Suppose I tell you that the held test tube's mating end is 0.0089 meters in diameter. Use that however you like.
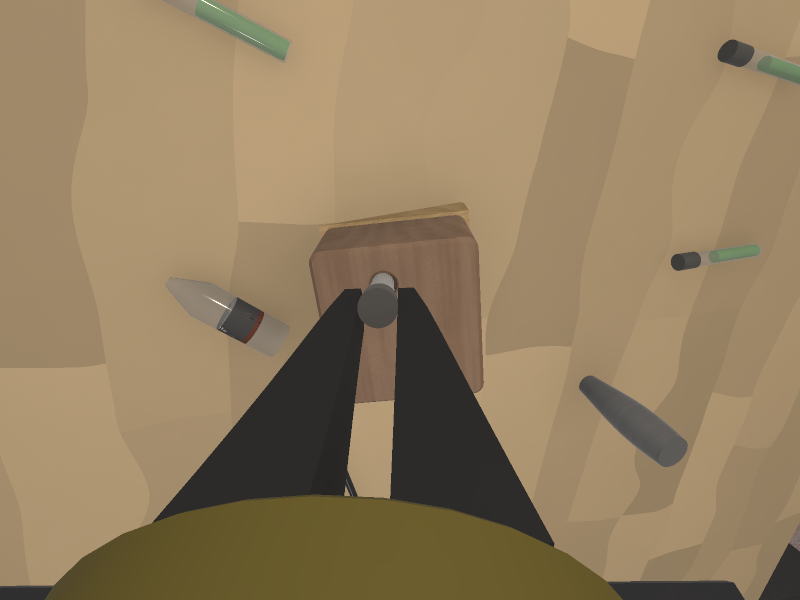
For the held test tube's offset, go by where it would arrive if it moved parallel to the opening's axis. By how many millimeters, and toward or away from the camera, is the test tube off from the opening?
2.6 mm toward the camera.
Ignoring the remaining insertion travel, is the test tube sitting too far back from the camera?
No.
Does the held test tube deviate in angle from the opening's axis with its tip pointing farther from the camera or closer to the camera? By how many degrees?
16° farther
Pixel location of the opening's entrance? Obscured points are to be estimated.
[383, 285]
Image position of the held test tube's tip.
[383, 283]
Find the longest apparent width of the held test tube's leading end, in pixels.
20
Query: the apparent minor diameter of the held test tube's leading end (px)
20
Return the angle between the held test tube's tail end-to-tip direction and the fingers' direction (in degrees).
21
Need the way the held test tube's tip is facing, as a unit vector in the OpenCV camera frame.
[-0.02, -0.14, 0.99]
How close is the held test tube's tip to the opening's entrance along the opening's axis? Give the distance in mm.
4.8 mm
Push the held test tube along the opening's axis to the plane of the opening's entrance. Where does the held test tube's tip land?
[383, 279]
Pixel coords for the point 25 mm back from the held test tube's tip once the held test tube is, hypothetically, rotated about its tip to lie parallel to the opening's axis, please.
[380, 309]
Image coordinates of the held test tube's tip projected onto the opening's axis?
[383, 289]
